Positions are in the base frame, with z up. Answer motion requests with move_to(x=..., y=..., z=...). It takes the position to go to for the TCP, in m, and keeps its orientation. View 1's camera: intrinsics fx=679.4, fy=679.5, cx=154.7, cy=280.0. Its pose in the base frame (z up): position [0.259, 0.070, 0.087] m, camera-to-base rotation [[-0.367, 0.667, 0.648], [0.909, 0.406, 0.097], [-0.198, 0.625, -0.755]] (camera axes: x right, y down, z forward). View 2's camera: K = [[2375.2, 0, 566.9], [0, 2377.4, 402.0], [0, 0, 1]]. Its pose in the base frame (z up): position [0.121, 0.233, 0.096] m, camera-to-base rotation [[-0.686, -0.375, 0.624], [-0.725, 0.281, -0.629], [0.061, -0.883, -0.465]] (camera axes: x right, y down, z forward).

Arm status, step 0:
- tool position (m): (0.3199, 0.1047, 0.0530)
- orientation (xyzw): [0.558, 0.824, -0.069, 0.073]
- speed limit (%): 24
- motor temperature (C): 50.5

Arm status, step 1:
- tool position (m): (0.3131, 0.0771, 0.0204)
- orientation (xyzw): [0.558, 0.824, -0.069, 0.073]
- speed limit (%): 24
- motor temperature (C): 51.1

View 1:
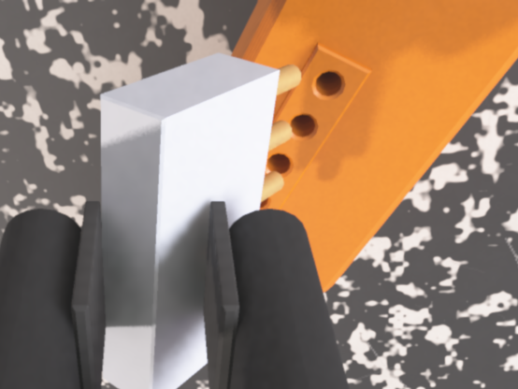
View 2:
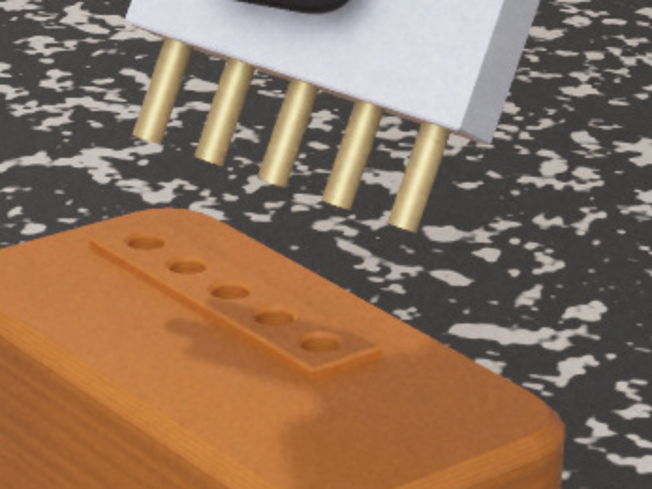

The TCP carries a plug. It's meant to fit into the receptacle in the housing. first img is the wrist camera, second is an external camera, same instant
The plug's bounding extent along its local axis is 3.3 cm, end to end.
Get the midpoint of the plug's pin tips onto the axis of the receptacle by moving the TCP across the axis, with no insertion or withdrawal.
move_to(x=0.3176, y=0.0793, z=0.0204)
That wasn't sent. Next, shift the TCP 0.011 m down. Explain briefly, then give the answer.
Now at (0.3131, 0.0771, 0.0204)
Move by (0.0000, 0.0000, -0.0110)
x: 0.3131 + 0.0000 = 0.3131
y: 0.0771 + 0.0000 = 0.0771
z: 0.0204 - 0.0110 = 0.0094
Answer: move_to(x=0.3131, y=0.0771, z=0.0094)
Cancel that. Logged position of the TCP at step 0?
(0.3199, 0.1047, 0.0530)
